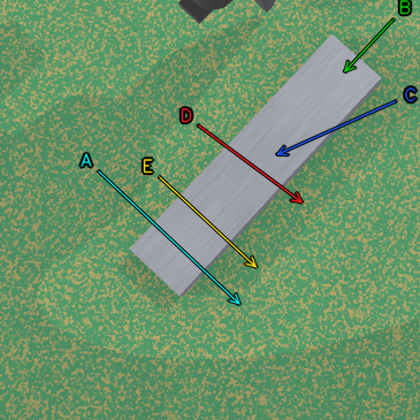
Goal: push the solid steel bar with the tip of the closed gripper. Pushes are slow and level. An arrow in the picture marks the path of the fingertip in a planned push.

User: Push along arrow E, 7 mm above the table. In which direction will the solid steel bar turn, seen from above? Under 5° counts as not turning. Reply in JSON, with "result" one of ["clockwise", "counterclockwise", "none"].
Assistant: {"result": "counterclockwise"}
